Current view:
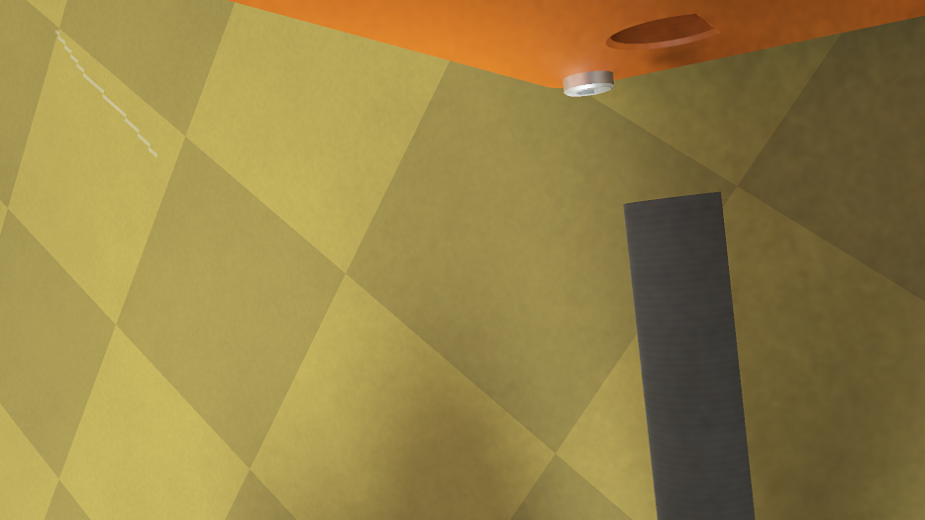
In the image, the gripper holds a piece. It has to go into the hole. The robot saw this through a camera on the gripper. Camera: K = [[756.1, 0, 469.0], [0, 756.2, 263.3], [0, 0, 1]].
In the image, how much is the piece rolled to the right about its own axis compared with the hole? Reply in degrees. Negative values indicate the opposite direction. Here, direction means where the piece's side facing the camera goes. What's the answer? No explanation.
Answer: 30
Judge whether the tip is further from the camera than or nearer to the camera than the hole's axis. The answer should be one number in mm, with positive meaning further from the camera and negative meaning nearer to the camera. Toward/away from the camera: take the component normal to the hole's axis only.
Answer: 2.7
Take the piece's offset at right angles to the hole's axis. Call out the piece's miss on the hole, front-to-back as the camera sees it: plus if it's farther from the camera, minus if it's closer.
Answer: +2.7 mm
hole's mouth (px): (669, 33)
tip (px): (676, 197)
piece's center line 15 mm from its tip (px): (695, 374)
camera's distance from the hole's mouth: 6.5 cm
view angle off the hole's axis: 77°
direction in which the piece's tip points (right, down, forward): [-0.12, -0.99, -0.03]
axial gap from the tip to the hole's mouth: 13.0 mm
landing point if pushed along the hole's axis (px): (661, 42)
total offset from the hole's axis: 2.8 mm
